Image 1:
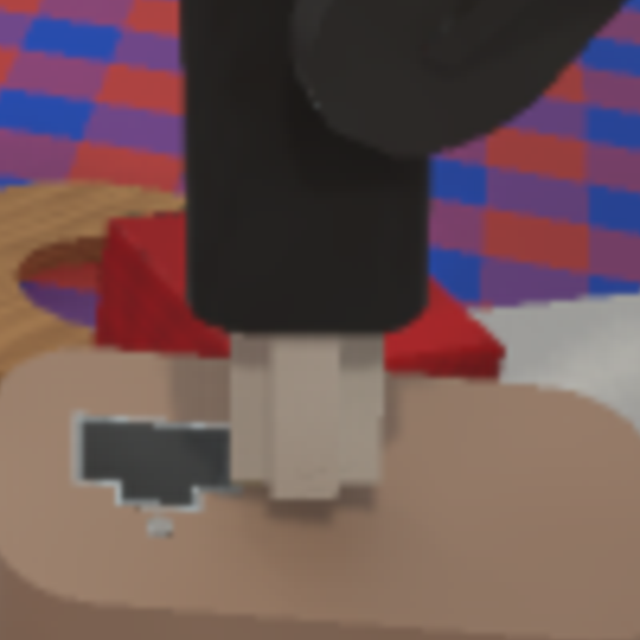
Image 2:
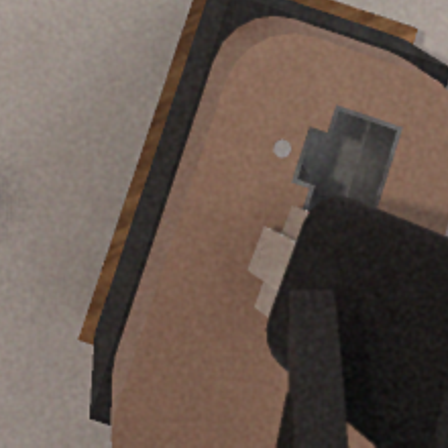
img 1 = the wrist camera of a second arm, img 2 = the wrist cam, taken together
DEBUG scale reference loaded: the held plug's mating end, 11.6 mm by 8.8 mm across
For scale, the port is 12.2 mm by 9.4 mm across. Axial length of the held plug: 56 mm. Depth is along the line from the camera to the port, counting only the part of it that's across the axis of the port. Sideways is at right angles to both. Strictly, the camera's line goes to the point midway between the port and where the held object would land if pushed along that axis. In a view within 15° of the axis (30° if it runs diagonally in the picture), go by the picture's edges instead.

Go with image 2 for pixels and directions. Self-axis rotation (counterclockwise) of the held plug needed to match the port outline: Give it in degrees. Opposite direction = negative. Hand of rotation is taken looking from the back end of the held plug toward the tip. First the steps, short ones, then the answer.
Across its tip, its midline runs from [279, 317] to [317, 215]
Matched to the port, that would run from [283, 318] to [313, 214]
So it's rolled about 5° clockwise
Answer: 5
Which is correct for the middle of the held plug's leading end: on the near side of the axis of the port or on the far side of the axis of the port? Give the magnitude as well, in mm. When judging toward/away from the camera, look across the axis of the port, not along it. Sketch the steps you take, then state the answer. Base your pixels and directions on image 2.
Image 2: tip at [298, 265], port at [351, 171]
Image 1: tip at [305, 461], port at [156, 454]
Let g be the gap along the axis, d the offset away from image 2's camera, and s the offset to the right in image 2
s ≈ -10.6 mm
In image 2 it looks 4.3 mm out along the axis: 0.25 g + 0.96 d + 0.12 s = 4.3
In image 1 it looks 1.4 mm out along the axis: 0.76 g + 0.55 d + 0.36 s = 1.4
Solving: g = 3.3 mm, d = 4.9 mm
Answer: Far side, 4.9 mm
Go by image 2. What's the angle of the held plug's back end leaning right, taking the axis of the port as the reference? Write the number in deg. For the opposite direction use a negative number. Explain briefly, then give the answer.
Tip at [298, 265]
30 mm back along its center line: [394, 323]
If it were straight, that would be at [337, 353]
The difference has a component of 64.6 px right
At about 10.87 px/mm, that's 64.6 / 10.87 = 5.9 mm
Its back end leans asin(5.9 / 30) = 11° that way, so its tip points left
Answer: 11
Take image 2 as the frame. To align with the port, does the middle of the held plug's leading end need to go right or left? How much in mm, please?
Right, 10.6 mm
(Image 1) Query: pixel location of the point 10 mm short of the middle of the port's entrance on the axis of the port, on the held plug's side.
[172, 357]
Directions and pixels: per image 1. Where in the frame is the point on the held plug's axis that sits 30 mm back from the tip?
[307, 111]
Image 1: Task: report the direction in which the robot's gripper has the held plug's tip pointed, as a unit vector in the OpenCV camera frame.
[0.12, 0.83, 0.54]
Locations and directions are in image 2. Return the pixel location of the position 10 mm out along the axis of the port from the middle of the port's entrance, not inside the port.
[366, 190]
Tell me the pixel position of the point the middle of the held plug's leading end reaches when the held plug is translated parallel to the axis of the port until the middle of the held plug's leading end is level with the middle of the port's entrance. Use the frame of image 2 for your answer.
[295, 257]
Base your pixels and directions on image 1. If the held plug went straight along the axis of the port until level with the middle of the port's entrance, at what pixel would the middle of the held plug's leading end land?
[298, 493]
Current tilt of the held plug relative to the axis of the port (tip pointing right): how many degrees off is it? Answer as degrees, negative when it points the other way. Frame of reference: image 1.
9
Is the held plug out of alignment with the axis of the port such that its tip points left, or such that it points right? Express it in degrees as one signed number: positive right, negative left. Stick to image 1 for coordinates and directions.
9
